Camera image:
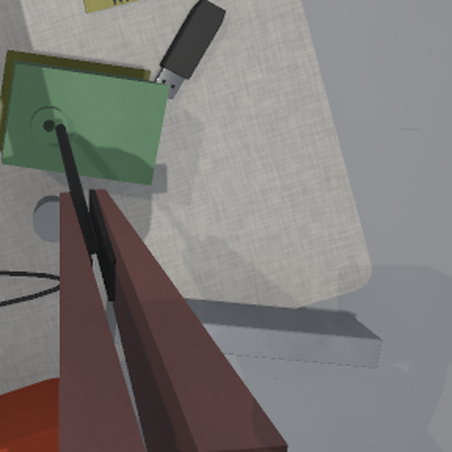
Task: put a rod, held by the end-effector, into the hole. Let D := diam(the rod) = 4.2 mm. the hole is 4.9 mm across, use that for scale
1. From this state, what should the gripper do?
Swing the rod's rear end 2 deg left and 20 deg up in the image, pivoting on its tip. Move the rod 3.6 mm left. Then push it straight in.
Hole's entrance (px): [49, 126]
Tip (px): [60, 128]
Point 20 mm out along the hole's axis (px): [53, 134]
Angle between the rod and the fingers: 0 deg
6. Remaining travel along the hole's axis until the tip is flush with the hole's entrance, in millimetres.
Can't tell exactly from nearly end-on: about 0 to 23 mm. A side view would help.
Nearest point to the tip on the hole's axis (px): [51, 129]
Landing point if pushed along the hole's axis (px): [58, 125]
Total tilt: 20 deg
